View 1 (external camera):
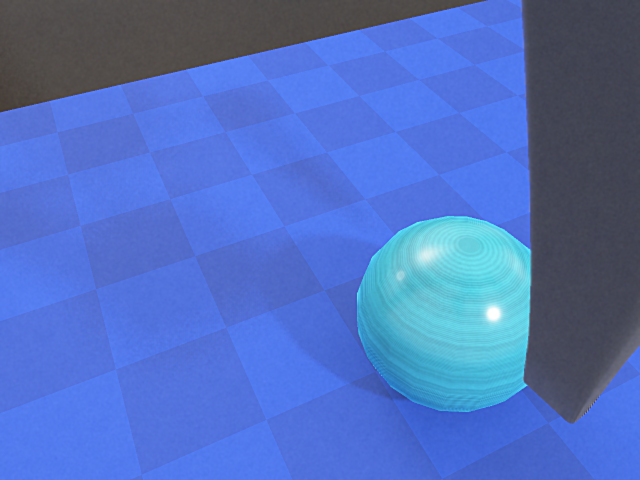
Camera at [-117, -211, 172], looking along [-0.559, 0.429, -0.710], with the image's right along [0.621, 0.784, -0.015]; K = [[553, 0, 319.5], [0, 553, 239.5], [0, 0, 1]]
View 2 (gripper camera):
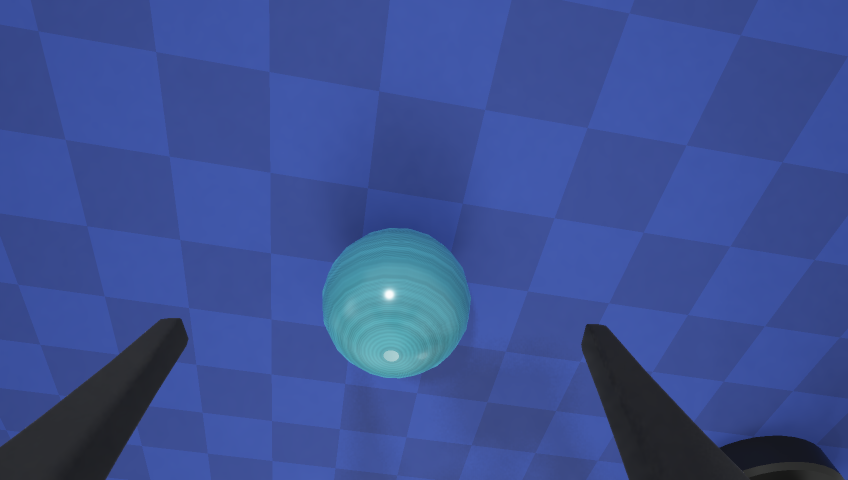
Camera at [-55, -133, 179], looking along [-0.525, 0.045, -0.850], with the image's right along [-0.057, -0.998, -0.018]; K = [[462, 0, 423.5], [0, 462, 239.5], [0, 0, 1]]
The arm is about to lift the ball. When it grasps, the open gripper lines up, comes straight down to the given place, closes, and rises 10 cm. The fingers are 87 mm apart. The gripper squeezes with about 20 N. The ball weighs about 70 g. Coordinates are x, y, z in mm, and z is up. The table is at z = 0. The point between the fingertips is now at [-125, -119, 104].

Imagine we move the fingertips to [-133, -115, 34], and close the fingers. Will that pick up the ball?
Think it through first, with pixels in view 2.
Open fingertips: [270, 212] and [513, 214]
Their height above the table: 34 mm
Way in: clear.
Between the pads: nothing. They close 10 mm to the side of it.
Answer: No

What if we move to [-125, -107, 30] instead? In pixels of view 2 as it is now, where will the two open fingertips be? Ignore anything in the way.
[246, 185] and [490, 188]

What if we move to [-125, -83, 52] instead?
[151, 218] and [423, 221]

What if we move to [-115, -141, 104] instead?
[271, 290] and [696, 295]

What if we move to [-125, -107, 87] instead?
[169, 283] and [515, 288]

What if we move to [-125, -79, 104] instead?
[10, 334] and [399, 340]

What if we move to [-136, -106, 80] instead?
[192, 300] and [504, 304]

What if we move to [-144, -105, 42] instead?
[244, 251] and [487, 254]
